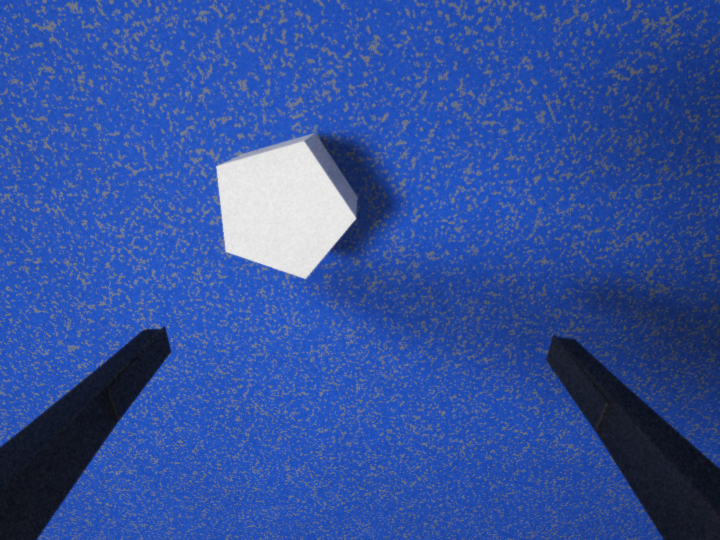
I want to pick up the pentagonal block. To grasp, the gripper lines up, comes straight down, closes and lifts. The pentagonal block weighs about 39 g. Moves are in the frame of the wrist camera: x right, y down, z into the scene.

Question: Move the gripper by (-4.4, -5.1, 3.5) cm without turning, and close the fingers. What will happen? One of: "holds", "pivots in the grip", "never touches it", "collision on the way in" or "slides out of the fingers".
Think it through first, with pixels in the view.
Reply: Open fingertips: (100, 189) and (385, 195)
Their height above the table: 0.9 cm
Way in: clear.
The fingers overlap it by 2.0 cm from their tips.
Width at the pads: 4.4 cm
Once gripped, the pads press on it head-on.
Weight: about 39 g
Center of mass: (289, 203), 0.3 cm horizontally from the middle of where it's gripped
The pads can hold that.
Answer: holds
